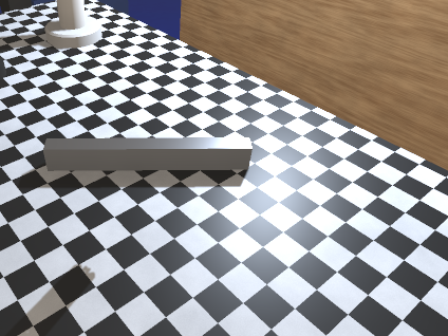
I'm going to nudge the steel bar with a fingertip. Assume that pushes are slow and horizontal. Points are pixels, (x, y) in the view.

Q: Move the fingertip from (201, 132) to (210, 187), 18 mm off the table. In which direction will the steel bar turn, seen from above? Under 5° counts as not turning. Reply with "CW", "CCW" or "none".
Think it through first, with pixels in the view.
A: In the view, it goes mostly down.
The center of mass is at (147, 154).
The push's line passes right of the center of mass.
Pushing down, right of the center of mass, turns it clockwise.
Answer: CW
